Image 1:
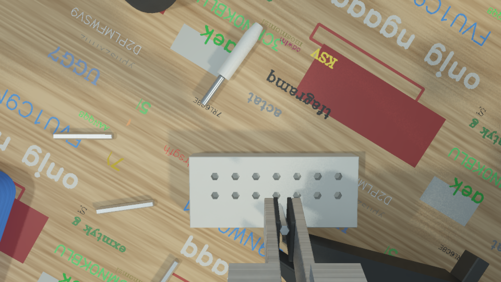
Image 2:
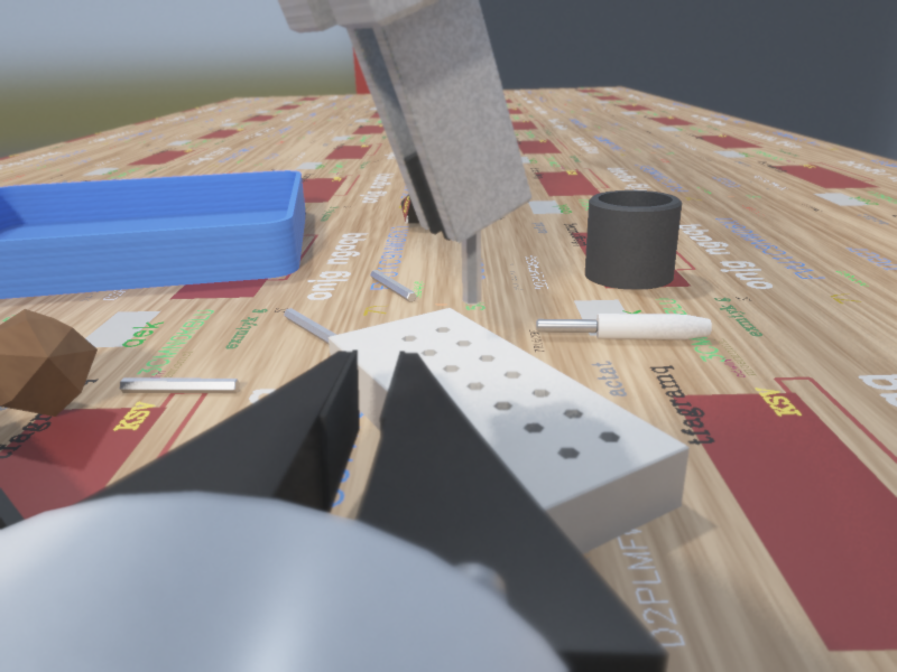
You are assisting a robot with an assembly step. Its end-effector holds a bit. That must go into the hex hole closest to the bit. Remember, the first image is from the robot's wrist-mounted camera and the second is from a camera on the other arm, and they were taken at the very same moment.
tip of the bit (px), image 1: (278, 206)
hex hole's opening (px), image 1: (276, 195)
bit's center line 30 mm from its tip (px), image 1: (284, 229)
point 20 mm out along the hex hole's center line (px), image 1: (279, 206)
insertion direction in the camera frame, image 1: [0.00, -0.09, 1.00]
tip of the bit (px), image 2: (472, 301)
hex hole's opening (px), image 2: (475, 386)
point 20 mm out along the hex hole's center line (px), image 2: (474, 299)
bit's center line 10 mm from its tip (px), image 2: (471, 254)
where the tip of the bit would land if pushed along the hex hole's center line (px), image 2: (473, 385)
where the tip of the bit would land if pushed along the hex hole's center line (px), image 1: (275, 196)
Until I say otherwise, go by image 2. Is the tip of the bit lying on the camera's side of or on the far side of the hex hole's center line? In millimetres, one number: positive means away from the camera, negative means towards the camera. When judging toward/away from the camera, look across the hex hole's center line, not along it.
0.3
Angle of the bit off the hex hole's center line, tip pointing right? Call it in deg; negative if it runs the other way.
0
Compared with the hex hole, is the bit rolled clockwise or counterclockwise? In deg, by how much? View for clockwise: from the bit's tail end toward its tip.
Unclear from this view: probably between 13° clockwise and 15° counterclockwise. I'd look again from closer, or from another side.
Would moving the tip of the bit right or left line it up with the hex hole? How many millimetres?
right, 0.5 mm
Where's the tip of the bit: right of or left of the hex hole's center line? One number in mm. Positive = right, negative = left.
-0.5
